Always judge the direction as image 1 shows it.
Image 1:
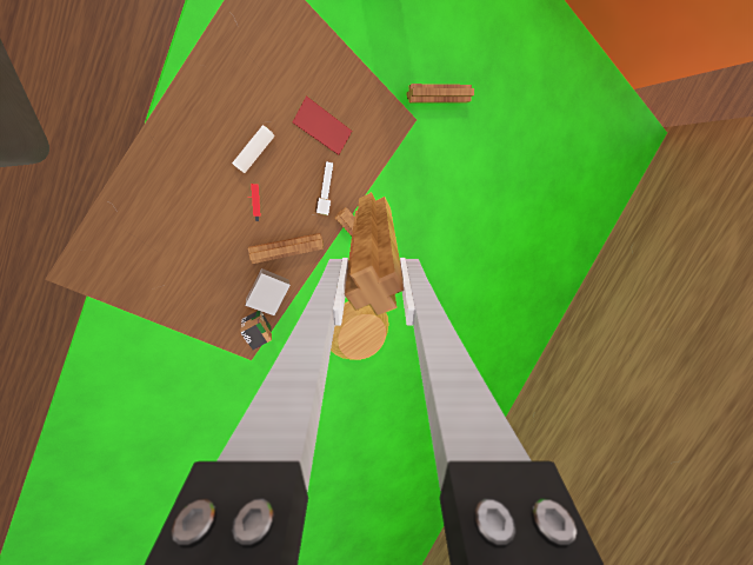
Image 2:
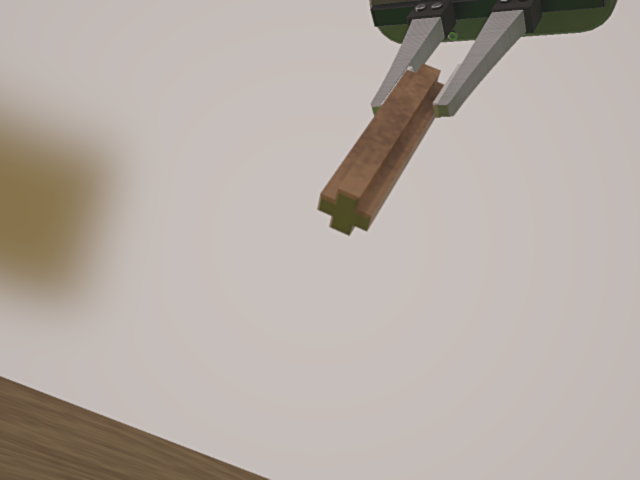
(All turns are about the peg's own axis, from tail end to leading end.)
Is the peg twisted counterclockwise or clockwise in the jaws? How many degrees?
27 degrees counterclockwise
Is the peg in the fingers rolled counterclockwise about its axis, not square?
Yes
